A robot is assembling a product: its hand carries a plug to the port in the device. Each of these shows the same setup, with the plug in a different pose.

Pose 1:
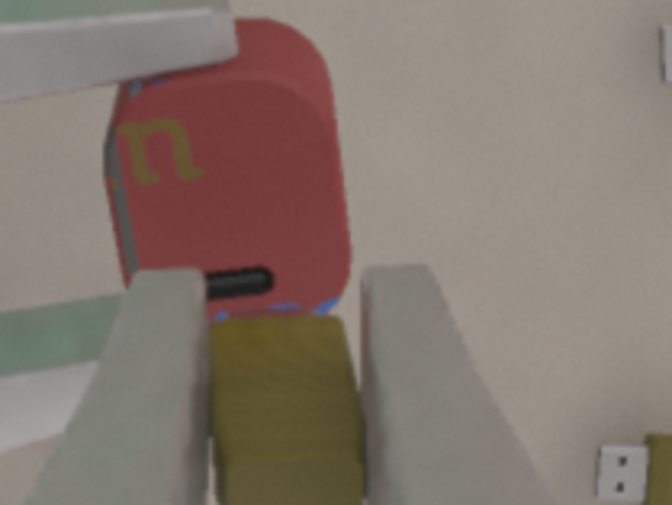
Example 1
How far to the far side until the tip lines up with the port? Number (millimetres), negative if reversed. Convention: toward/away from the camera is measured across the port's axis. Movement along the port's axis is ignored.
0.9
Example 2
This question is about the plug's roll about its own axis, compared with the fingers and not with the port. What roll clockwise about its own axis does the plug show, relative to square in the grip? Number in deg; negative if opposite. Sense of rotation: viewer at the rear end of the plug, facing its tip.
0
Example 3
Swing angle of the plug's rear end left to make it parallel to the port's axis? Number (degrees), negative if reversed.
3
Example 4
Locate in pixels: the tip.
(271, 321)
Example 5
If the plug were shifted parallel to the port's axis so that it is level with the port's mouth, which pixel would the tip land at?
(271, 276)
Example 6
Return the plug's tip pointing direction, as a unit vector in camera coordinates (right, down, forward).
[-0.02, -0.45, 0.89]

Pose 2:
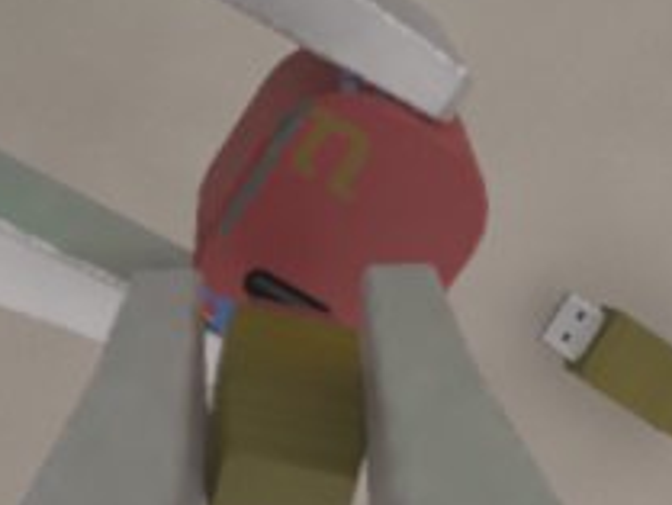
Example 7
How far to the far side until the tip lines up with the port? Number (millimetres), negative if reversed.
0.1
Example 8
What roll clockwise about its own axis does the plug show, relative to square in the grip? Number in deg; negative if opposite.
14
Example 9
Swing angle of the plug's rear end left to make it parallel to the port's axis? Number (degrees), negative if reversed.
-2
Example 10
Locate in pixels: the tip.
(289, 317)
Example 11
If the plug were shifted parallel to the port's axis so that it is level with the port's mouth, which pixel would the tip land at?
(288, 299)
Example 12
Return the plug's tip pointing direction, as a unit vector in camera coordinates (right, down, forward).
[0.06, -0.47, 0.88]

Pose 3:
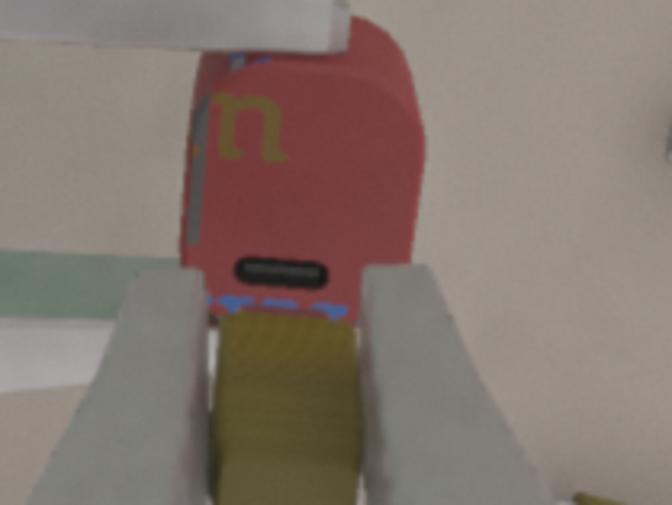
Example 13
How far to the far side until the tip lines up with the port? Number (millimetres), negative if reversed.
-0.1
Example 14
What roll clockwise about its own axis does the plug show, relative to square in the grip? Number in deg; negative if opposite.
6
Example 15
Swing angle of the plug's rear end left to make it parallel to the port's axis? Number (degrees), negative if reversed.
0
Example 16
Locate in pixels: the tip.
(283, 318)
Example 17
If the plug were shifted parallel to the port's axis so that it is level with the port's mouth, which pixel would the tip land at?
(283, 274)
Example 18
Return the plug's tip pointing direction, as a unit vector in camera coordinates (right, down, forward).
[0.04, -0.46, 0.89]

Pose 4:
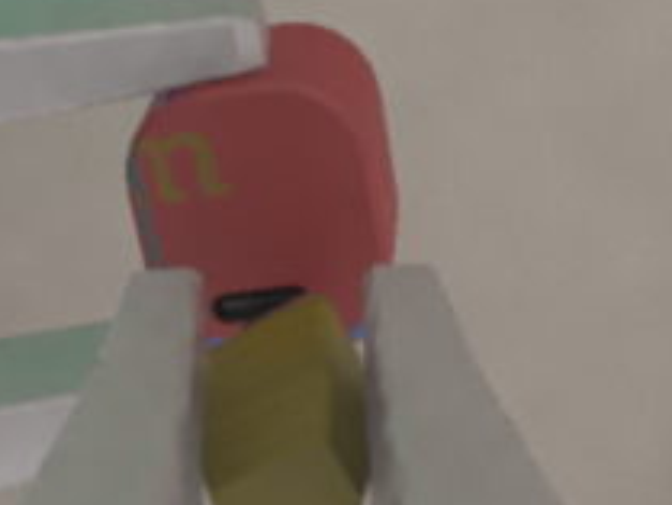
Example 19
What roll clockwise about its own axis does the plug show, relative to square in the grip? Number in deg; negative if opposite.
-28
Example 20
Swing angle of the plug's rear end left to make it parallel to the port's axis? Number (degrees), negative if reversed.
6
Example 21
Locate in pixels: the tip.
(283, 318)
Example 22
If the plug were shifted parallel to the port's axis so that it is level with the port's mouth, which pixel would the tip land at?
(285, 309)
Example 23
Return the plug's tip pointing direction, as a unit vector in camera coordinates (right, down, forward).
[0.04, -0.46, 0.89]

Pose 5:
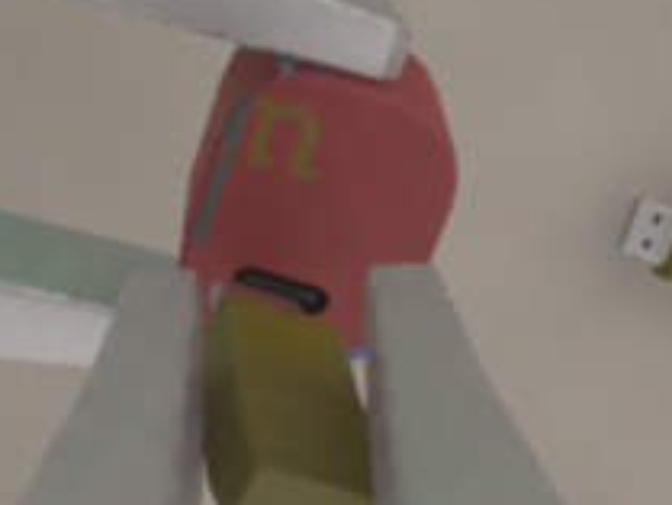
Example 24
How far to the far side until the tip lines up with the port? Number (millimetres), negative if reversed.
0.5
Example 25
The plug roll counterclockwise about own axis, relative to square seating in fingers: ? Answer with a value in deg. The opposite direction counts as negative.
-25
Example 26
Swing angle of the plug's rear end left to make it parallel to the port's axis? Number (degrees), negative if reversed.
6
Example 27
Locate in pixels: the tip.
(256, 301)
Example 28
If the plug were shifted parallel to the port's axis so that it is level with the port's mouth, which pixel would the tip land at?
(256, 286)
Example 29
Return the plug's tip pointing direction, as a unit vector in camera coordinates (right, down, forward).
[-0.08, -0.54, 0.84]

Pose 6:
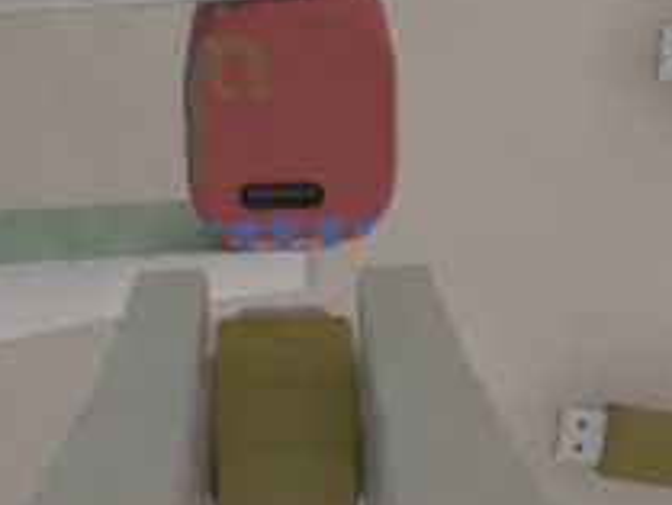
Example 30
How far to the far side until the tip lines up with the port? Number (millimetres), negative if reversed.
0.0
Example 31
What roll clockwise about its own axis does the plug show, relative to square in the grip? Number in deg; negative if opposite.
0
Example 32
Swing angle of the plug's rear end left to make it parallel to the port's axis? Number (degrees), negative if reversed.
0
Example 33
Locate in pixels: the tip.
(283, 318)
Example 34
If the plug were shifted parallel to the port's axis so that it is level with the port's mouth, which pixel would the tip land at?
(281, 196)
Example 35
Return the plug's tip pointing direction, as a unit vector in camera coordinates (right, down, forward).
[0.04, -0.46, 0.89]

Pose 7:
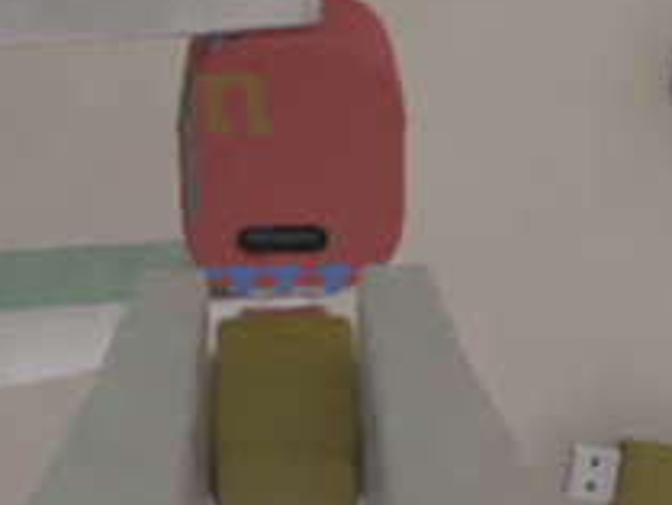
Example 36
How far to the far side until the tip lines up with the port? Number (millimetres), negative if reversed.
0.0
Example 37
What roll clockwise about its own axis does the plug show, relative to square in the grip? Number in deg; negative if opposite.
0
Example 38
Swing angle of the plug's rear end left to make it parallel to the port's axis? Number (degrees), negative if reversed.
0
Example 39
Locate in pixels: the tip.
(283, 318)
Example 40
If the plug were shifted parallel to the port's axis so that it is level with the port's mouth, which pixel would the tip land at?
(282, 240)
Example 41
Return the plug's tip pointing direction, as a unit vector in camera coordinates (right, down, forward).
[0.04, -0.46, 0.89]

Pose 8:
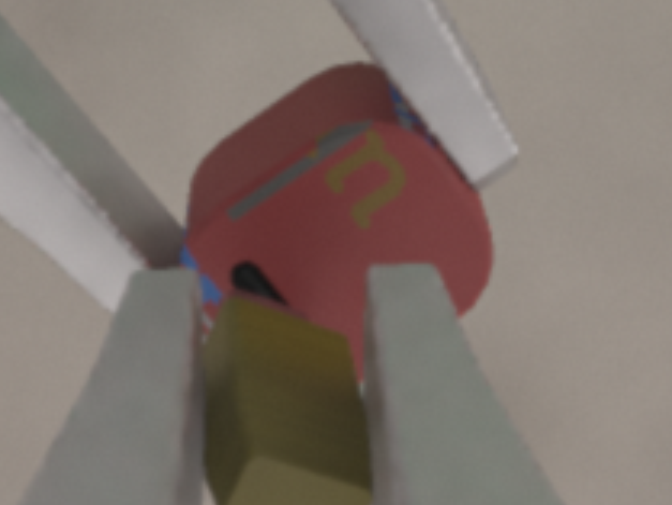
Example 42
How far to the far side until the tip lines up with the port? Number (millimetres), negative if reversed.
0.0
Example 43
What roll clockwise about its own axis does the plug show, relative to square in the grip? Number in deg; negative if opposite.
24
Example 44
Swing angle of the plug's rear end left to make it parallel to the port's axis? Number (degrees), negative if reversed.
4
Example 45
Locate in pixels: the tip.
(265, 311)
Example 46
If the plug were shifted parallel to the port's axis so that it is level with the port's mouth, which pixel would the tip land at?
(265, 301)
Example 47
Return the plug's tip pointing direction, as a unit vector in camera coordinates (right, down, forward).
[-0.04, -0.49, 0.87]
